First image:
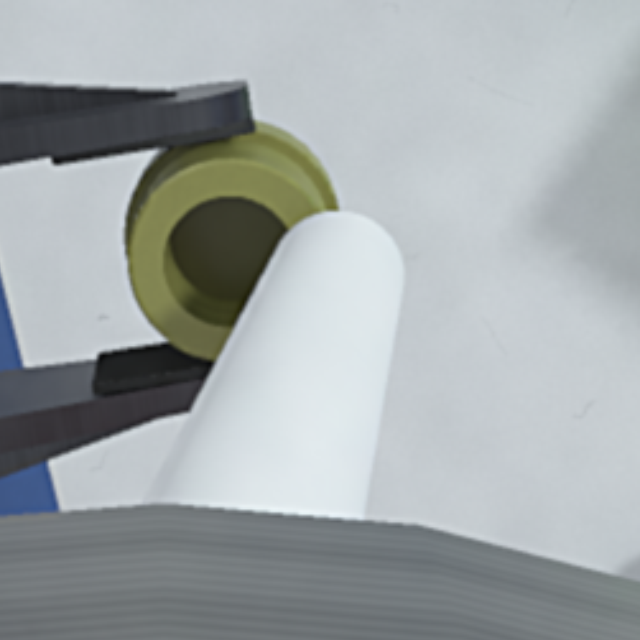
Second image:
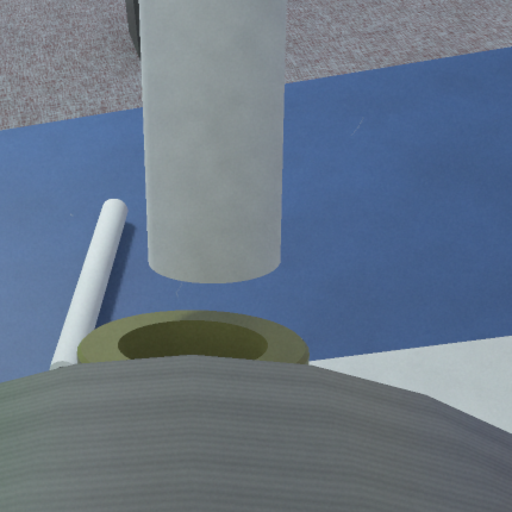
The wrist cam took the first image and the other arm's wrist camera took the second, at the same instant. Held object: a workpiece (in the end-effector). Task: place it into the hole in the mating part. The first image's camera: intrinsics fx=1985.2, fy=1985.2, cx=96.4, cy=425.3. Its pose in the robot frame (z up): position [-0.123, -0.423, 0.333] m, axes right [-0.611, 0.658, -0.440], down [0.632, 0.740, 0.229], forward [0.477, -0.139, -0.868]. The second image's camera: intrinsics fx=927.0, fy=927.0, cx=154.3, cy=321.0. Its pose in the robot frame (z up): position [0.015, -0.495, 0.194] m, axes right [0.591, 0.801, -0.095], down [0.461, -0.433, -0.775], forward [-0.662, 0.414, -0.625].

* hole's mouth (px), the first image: [229, 262]
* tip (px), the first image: [337, 276]
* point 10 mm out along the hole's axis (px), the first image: [227, 280]
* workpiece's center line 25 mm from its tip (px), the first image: [319, 327]
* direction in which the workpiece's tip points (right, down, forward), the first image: [0.18, -0.26, 0.95]
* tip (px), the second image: [214, 259]
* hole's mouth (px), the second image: [192, 343]
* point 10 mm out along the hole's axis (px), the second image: [192, 242]
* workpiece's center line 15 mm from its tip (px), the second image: [213, 117]
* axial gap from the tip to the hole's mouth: 5 mm
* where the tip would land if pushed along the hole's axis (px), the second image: [213, 308]
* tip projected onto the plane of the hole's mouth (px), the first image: [335, 267]

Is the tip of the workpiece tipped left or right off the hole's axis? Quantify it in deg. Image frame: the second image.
0.9 degrees right

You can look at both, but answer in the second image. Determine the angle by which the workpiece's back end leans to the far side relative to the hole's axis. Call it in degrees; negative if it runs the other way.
-5.4

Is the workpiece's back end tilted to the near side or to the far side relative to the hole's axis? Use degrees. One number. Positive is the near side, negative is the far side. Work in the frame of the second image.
+5.4

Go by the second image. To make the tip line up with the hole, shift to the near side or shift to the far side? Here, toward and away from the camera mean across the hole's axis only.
near side

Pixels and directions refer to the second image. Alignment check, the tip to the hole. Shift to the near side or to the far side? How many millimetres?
11 mm to the near side

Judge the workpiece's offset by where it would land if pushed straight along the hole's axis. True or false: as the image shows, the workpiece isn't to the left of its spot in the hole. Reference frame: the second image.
True

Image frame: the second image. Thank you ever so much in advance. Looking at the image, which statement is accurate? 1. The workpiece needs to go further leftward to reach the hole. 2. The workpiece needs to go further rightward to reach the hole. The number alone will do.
1
